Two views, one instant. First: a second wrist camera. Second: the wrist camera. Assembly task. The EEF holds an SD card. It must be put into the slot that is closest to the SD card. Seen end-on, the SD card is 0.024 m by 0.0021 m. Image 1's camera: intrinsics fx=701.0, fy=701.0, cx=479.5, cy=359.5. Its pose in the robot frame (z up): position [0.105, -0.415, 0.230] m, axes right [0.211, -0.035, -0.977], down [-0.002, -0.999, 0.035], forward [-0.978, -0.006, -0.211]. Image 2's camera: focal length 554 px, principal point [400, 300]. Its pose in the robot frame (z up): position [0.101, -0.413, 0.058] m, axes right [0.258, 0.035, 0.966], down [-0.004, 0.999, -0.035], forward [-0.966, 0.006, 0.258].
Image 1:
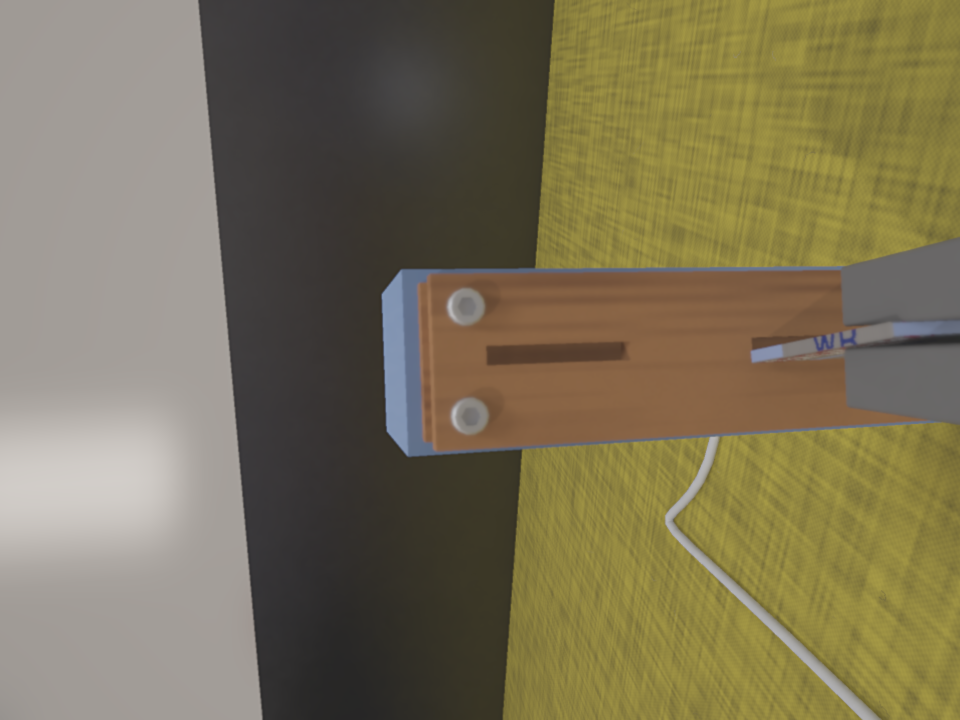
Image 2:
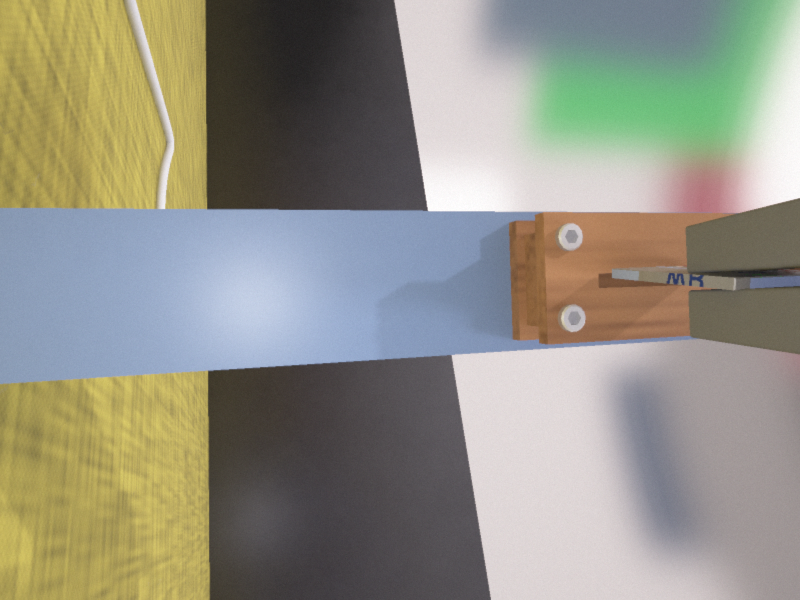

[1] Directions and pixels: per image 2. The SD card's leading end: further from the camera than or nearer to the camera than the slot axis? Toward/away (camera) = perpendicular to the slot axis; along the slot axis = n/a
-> Further
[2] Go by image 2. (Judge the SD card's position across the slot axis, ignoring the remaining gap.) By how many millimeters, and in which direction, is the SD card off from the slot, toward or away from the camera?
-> 1.7 mm away from the camera
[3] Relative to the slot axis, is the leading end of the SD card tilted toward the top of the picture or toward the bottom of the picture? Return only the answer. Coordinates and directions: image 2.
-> Up
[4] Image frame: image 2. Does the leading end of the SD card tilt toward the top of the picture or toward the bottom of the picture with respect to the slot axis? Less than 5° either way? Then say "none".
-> Up
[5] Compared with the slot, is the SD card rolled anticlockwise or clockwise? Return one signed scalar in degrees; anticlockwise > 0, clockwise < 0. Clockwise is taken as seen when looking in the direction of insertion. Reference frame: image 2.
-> +1
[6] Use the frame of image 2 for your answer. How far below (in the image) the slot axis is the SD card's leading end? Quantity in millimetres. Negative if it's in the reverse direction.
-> -1.6
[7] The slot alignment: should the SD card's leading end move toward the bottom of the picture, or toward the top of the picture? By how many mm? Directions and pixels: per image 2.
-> 1.6 mm down
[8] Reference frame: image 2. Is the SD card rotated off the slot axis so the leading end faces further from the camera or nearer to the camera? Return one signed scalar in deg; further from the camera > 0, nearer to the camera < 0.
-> 0
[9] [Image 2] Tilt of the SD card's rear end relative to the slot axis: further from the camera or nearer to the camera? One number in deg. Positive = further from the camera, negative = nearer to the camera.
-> 0
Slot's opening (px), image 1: [814, 344]
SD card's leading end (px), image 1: [811, 354]
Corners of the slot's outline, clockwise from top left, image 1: [751, 337], [873, 333], [874, 351], [752, 355]
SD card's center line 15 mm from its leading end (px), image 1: [874, 342]
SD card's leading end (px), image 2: [657, 271]
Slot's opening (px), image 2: [646, 279]
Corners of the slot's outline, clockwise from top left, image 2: [598, 273], [692, 270], [693, 284], [598, 288]
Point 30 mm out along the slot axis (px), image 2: [765, 272]
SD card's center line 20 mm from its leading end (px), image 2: [732, 276]
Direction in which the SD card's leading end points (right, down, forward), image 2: [-0.27, -0.10, 0.96]
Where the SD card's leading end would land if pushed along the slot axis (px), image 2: [653, 271]
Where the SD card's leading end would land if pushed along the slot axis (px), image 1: [806, 354]
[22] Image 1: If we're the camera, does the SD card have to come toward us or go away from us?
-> away from us
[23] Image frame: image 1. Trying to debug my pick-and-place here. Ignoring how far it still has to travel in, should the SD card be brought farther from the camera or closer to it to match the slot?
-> Farther
